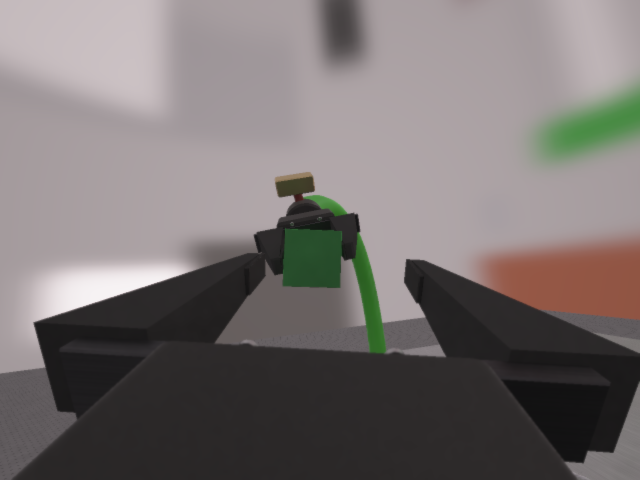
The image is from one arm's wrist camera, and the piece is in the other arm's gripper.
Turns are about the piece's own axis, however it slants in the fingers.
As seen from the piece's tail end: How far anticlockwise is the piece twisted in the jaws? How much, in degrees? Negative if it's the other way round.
14

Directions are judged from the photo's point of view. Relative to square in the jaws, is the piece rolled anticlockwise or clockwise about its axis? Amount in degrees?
14 degrees clockwise
